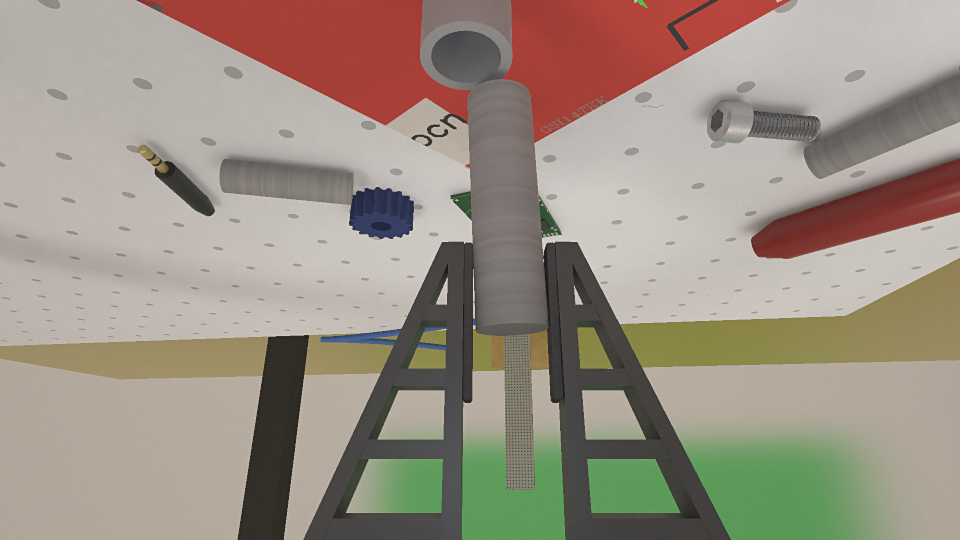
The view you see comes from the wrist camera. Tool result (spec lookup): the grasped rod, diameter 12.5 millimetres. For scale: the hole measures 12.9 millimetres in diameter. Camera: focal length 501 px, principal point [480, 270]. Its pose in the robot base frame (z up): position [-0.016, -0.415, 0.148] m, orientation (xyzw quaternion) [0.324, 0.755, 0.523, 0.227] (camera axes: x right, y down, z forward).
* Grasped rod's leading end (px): [499, 99]
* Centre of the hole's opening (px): [466, 58]
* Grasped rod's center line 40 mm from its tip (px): [510, 296]
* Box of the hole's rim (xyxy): [431, 30, 500, 82]
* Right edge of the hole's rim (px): [501, 58]
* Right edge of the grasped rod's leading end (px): [530, 98]
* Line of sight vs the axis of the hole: 47 degrees
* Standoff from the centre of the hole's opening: 2.8 mm
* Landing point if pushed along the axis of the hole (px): [498, 88]

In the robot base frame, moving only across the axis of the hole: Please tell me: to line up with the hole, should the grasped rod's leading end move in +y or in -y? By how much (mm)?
-y, 10.0 mm

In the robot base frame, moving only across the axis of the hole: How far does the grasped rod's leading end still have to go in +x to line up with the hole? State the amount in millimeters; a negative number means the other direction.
-1.4

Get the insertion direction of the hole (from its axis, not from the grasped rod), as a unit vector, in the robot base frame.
[0.00, 0.00, -1.00]

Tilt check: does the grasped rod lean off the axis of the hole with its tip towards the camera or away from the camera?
Towards

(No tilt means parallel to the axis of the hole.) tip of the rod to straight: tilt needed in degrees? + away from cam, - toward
+4°

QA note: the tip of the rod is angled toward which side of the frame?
Left

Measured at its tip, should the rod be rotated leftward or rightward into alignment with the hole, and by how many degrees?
Rightward, 2°

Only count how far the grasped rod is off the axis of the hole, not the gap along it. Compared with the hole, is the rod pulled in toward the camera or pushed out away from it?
Pushed out

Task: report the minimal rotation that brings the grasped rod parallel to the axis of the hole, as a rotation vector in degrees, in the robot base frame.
[4, -1, 0]
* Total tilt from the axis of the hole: 4 degrees
